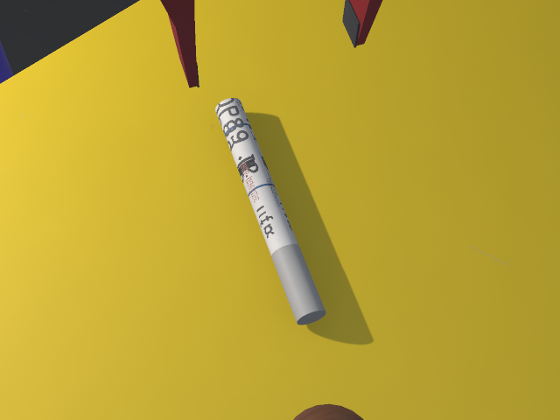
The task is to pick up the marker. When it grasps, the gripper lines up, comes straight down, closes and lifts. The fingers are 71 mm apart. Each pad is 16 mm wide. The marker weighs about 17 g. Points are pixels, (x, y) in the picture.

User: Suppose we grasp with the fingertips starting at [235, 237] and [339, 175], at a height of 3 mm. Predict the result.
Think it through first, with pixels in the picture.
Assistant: Way in: clear.
The fingers overlap it by 13 mm from their tips.
Width at the pads: 17 mm
Once gripped, the pads press on it head-on.
Weight: about 17 g
Center of mass: [267, 206], 4 mm horizontally from the middle of where it's gripped
The pads can hold that.
Answer: It's held firmly, and lifts cleanly.
